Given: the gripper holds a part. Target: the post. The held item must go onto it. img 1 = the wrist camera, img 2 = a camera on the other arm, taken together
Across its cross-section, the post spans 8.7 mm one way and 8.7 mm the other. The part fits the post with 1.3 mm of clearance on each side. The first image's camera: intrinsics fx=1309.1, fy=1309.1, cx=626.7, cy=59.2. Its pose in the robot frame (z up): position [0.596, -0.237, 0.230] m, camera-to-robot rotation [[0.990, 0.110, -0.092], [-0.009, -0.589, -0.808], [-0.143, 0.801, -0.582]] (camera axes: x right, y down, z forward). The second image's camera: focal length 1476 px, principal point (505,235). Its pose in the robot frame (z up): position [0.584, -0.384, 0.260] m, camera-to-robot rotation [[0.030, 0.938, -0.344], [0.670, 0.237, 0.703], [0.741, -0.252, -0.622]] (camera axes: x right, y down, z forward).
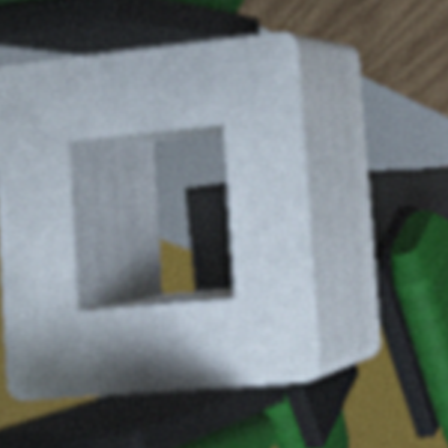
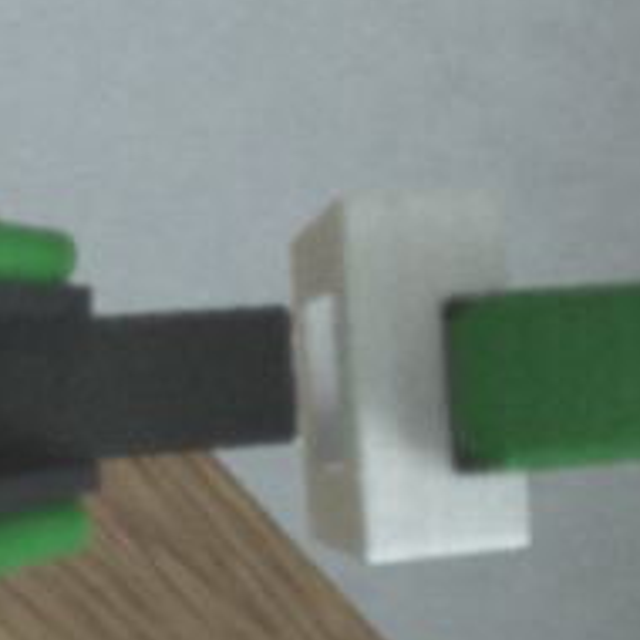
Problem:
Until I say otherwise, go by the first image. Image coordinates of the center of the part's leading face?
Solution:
(227,211)
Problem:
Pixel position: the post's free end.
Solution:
(238,238)
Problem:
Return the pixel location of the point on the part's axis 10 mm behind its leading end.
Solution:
(152,218)
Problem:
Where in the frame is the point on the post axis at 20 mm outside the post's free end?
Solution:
(76,260)
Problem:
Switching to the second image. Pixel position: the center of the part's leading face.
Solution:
(322,382)
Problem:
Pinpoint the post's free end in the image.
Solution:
(287,373)
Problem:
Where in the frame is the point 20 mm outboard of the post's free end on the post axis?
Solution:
(576,353)
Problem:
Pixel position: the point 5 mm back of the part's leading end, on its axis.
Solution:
(395,377)
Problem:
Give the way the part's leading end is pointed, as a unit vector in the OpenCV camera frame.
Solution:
[-0.96, 0.05, -0.29]
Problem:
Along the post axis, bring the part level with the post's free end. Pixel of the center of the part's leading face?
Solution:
(283,385)
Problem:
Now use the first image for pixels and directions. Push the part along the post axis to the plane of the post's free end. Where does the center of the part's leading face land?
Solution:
(244,209)
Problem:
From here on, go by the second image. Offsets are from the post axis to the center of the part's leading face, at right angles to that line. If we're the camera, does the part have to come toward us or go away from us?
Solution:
toward us
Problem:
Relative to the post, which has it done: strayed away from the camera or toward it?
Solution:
away
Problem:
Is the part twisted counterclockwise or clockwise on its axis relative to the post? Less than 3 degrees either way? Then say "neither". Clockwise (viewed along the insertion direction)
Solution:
neither
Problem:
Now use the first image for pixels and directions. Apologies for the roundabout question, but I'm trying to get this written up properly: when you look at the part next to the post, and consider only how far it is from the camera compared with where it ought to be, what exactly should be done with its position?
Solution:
Move it farther from the camera
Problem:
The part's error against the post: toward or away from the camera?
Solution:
Toward
